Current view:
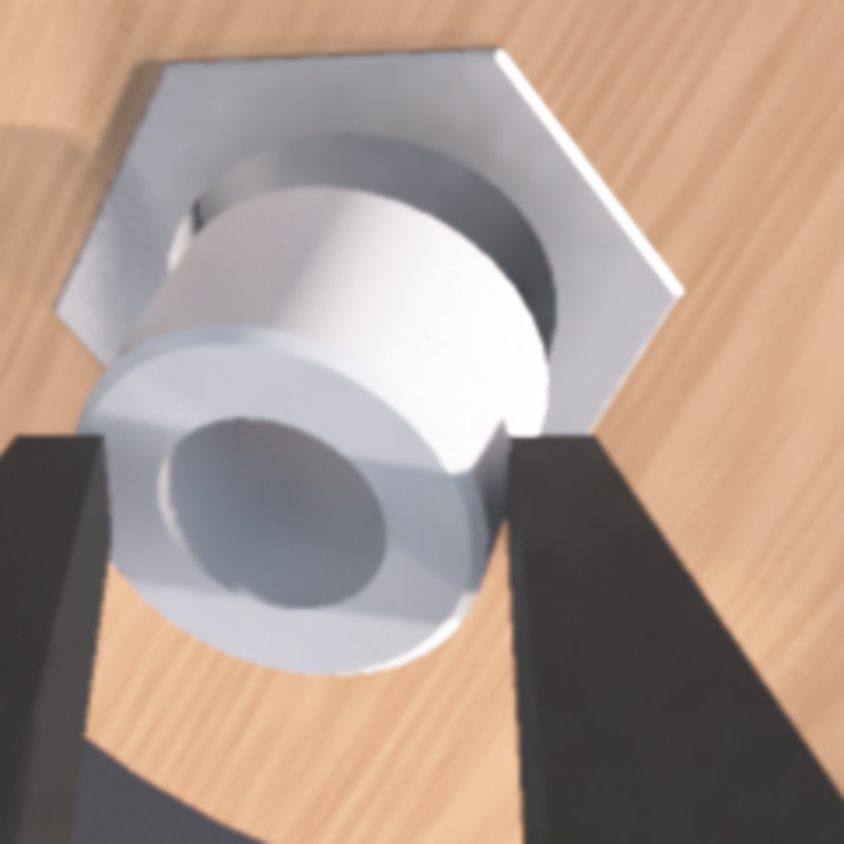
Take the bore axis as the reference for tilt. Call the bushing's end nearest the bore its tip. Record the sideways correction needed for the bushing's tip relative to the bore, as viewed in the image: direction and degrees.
Left, 10°
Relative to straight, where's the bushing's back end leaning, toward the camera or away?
It's leaning away from the camera.
